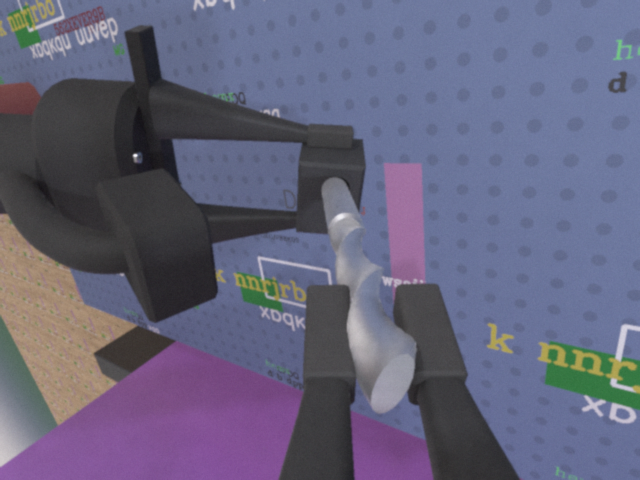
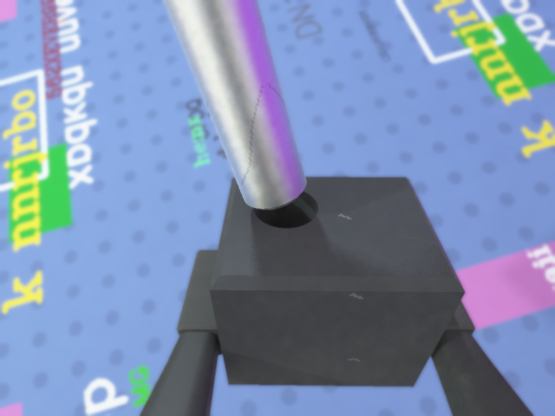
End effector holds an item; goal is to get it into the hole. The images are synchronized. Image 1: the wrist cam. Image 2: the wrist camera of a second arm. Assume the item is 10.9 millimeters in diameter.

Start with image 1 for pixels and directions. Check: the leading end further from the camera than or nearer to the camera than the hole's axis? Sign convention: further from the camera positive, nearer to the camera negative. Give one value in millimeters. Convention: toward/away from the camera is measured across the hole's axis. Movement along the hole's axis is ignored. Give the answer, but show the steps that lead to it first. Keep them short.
Image 1: leading end at [334, 189], hole at [337, 189]
Image 2: leading end at [276, 193], hole at [285, 206]
Let g be the gap along the axis, d the offset away from image 1's camera, and s the offset to the right in image 1
s ≈ -1.1 mm
In image 1 it looks 0.3 mm out along the axis: 0.48 g + 0.88 d + 0.01 s = 0.3
In image 2 it looks 2.2 mm out along the axis: 0.78 g + 0.06 d + 0.62 s = 2.2
Solving: g = 3.8 mm, d = -1.7 mm
Answer: -1.7
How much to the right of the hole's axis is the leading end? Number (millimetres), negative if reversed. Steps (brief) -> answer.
Leading end at [334, 189], hole at [337, 189]
Gap along the axis ≈ 3.8 mm
Pushed straight in, it lands at [334, 185]
Its miss has a component of 2.6 px to the left
Scale that way ≈ 2.32 px/mm
Offset = 2.6 / 2.32 = 1.1 mm
Answer: -1.1
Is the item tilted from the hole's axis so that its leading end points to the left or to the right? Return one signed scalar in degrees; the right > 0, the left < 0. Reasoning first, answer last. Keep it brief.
Leading end at [334, 189]
50 mm back along its center line: [345, 227]
If it were straight, that would be at [332, 264]
The difference has a component of 12.1 px to the right
At about 3.19 px/mm, that's 12.1 / 3.19 = 3.8 mm
Its back end leans asin(3.8 / 50) = 4° that way, so its leading end points to the left
Answer: -4
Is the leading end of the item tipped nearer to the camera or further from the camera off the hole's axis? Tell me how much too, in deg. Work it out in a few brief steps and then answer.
If it were straight, the item would be seen about 29° from end-on
It's seen about 14° from end-on
Its back end leans 29 - 14 = 15° nearer to the camera, so its leading end points further from the camera
Answer: 15 deg further
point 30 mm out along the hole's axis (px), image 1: [336, 227]
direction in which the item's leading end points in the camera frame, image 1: [-0.03, -0.35, 0.94]
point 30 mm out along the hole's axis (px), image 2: [289, 18]
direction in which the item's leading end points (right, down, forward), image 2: [0.27, 0.78, 0.56]
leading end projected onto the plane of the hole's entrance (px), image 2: [276, 211]
